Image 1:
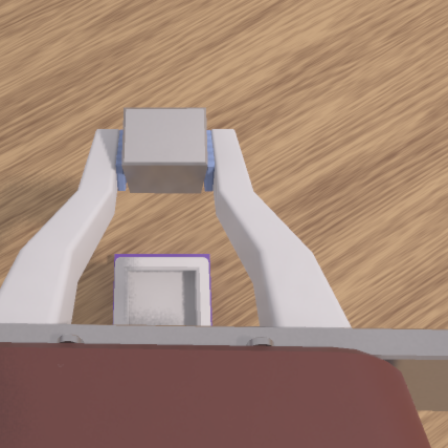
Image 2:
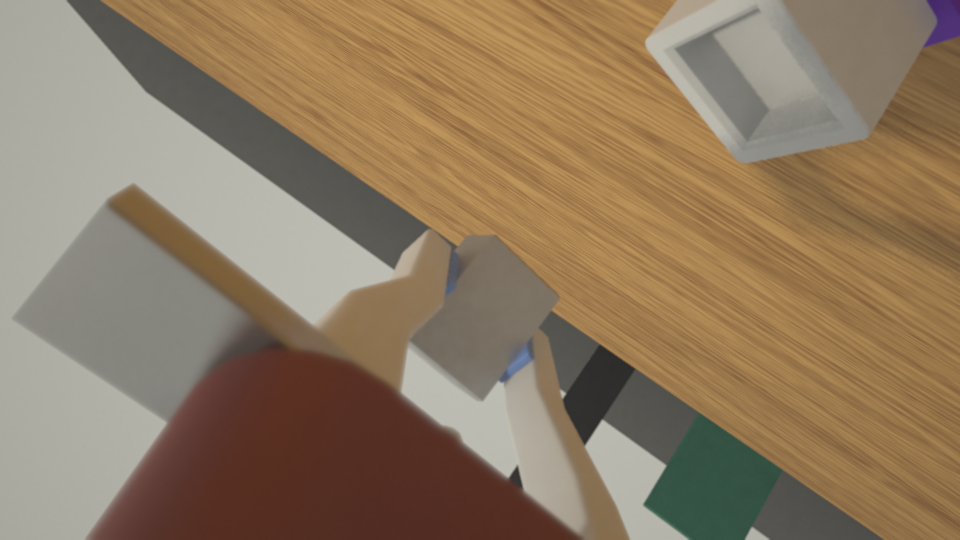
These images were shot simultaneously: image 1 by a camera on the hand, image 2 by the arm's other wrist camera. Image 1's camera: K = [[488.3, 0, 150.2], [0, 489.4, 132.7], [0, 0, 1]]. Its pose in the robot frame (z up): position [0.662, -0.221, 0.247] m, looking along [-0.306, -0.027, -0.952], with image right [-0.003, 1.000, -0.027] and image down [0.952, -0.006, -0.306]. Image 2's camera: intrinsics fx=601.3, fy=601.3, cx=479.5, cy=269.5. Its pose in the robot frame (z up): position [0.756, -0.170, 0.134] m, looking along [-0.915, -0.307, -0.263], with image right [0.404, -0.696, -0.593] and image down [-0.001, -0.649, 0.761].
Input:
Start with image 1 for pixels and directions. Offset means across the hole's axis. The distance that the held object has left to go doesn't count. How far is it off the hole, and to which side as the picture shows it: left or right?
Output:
1.8 mm to the right

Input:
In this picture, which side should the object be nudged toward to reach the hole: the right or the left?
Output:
It should be nudged toward the left.

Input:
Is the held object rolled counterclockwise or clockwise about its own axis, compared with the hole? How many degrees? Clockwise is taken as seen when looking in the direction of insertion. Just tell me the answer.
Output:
0 degrees

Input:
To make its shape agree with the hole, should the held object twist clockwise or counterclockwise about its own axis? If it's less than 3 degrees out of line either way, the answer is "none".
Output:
none

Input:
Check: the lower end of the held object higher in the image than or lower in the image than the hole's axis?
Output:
Higher

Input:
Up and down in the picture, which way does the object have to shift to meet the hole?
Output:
Down

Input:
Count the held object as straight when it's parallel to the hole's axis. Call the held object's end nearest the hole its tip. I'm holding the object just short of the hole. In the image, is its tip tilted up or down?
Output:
Down

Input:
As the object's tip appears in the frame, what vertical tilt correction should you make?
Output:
Tip tilted up

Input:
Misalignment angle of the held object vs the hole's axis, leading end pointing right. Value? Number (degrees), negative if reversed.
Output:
0
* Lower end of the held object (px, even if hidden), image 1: [165, 169]
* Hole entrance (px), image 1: [161, 298]
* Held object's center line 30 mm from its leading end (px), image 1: [164, 137]
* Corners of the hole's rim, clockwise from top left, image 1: [127, 270], [196, 270], [197, 328], [126, 327]
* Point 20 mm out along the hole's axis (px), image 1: [161, 299]
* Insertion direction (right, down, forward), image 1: [0.03, 0.31, 0.95]
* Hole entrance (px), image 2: [748, 87]
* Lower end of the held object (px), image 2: [514, 263]
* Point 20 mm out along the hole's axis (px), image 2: [700, 156]
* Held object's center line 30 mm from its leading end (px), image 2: [437, 361]
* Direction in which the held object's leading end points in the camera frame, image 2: [0.61, -0.76, 0.21]
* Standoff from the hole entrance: 48.6 mm
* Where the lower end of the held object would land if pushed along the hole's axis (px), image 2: [619, 125]
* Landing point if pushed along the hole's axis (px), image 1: [165, 196]
